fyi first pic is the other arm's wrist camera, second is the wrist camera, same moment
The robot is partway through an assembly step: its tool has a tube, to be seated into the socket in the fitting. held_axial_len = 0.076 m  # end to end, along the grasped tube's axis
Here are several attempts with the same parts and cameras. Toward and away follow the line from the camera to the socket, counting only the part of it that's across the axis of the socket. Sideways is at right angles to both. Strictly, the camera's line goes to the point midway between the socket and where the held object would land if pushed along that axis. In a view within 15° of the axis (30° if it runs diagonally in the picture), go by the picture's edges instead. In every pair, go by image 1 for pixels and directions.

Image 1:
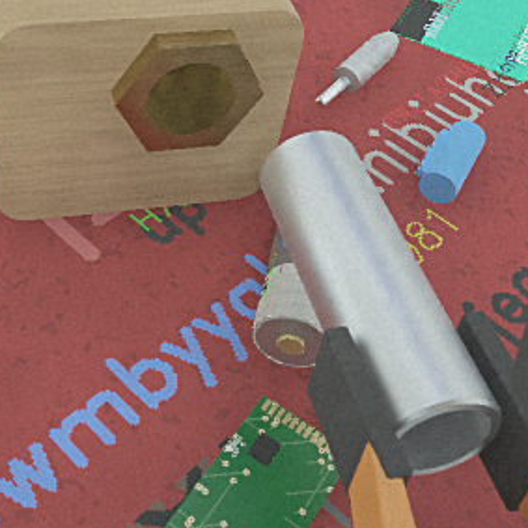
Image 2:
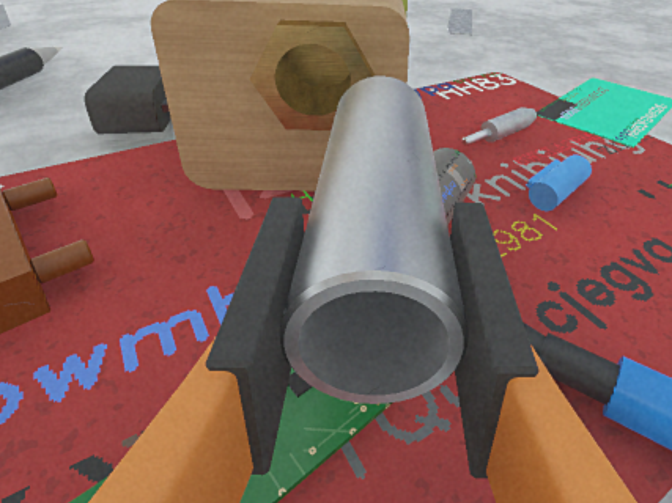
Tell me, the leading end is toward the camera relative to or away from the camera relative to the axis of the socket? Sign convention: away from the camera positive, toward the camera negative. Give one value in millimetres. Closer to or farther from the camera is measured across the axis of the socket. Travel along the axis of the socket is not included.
9.0

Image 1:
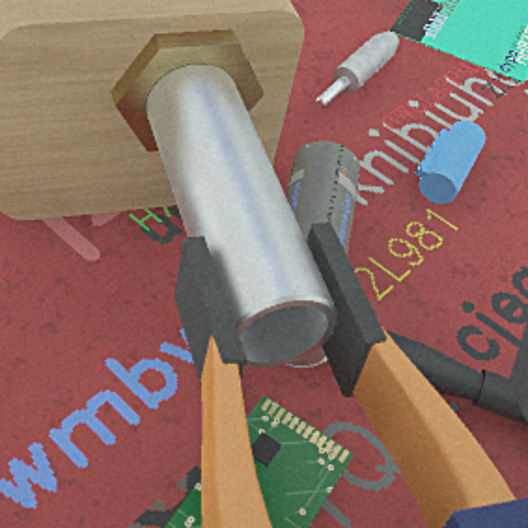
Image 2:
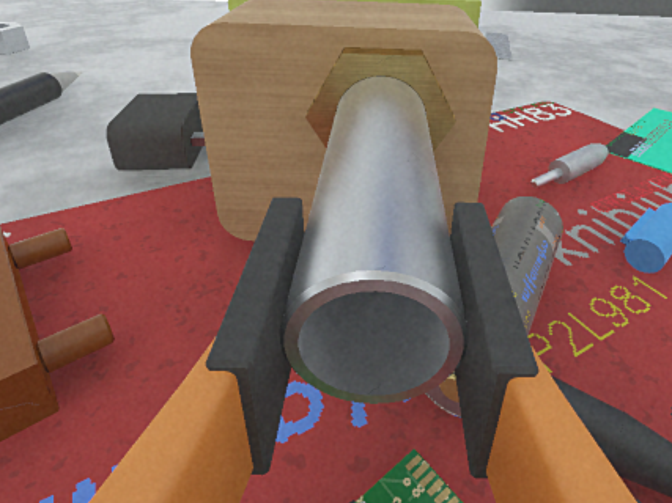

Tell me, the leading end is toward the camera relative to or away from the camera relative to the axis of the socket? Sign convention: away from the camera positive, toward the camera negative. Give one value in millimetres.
0.0
